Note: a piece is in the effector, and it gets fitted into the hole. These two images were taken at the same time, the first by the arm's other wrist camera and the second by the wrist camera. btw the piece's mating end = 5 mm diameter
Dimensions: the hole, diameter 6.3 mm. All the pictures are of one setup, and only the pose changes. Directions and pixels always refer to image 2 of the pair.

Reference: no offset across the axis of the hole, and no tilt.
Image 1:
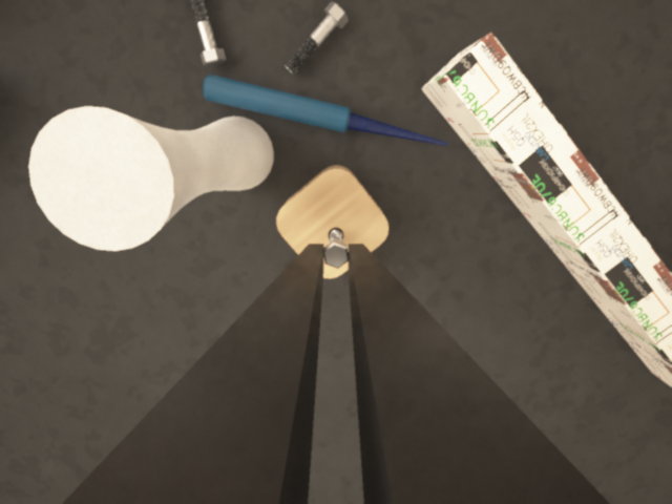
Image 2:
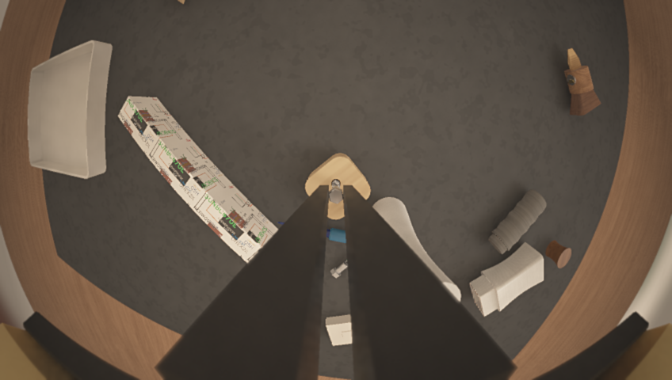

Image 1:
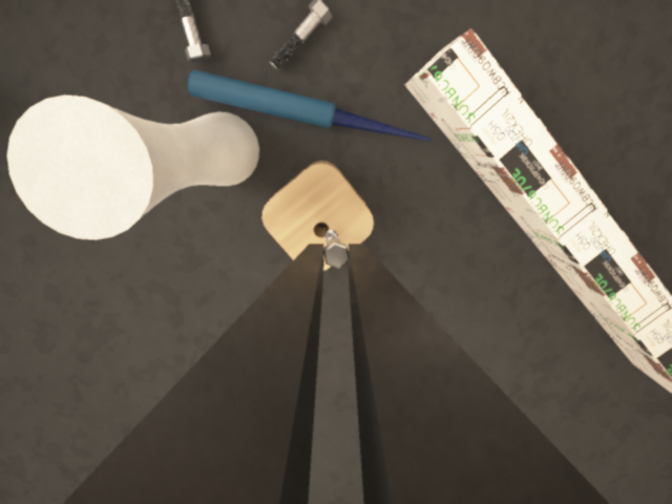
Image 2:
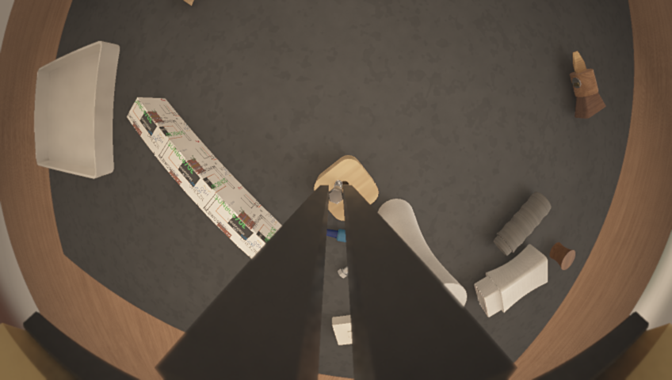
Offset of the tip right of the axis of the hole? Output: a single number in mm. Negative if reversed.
-4

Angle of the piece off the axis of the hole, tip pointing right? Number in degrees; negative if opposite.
3

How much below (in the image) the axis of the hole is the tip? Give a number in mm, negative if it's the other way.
-2

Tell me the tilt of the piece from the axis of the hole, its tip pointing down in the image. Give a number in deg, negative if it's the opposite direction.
0
